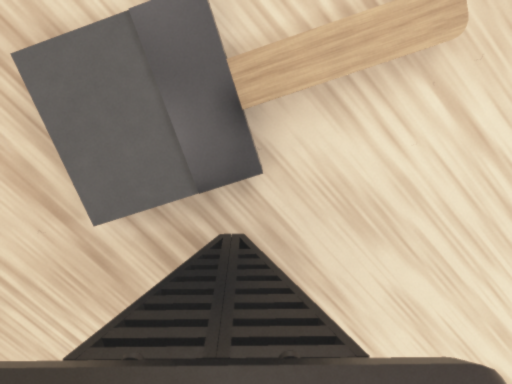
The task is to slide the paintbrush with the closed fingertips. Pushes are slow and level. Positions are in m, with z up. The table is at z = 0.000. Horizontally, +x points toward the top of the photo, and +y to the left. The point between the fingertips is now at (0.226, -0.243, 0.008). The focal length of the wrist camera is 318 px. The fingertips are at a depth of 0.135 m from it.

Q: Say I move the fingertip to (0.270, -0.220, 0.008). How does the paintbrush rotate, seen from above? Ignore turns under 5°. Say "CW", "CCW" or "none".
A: CW
